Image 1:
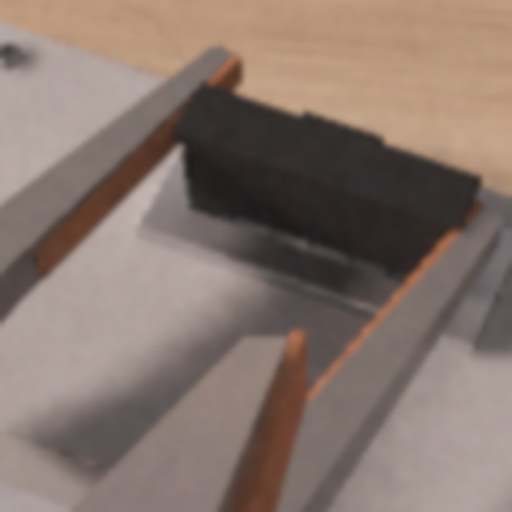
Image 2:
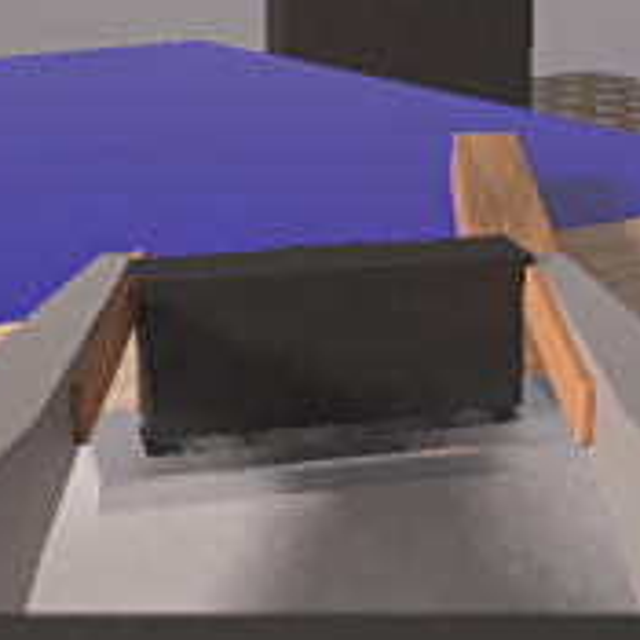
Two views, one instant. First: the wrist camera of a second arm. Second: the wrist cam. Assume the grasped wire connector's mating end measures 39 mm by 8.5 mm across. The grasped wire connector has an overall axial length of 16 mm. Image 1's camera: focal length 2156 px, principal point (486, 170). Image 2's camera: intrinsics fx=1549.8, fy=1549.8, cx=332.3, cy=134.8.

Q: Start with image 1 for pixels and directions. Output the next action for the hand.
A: It's lined up and straight, so push it straight in.

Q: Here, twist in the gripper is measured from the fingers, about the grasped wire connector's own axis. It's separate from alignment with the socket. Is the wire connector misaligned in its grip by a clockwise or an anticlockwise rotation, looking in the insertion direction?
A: Anticlockwise

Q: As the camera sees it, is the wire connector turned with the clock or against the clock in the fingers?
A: against

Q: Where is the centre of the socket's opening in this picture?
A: (329, 228)

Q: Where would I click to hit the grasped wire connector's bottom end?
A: (329, 222)

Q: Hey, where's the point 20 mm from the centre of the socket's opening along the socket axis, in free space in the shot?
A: (326, 144)

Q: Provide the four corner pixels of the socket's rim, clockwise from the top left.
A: (214, 159), (474, 249), (450, 300), (186, 208)

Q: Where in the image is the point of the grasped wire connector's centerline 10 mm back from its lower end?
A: (327, 181)

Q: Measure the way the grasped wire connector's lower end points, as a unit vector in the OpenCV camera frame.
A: [-0.04, 0.58, 0.82]

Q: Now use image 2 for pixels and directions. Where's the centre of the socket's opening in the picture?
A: (331, 423)

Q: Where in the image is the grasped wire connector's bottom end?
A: (331, 410)

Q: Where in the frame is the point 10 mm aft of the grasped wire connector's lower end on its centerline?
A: (331, 317)

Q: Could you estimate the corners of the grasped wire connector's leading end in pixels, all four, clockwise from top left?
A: (137, 412), (494, 380), (523, 407), (148, 443)

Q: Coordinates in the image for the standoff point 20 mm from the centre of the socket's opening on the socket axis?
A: (331, 236)

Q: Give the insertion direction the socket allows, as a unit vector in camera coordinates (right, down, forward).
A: [0.00, 0.98, 0.19]

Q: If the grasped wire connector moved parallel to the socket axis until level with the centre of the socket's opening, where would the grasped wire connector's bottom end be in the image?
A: (331, 422)

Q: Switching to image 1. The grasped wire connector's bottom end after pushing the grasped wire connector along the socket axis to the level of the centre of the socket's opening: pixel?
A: (329, 228)
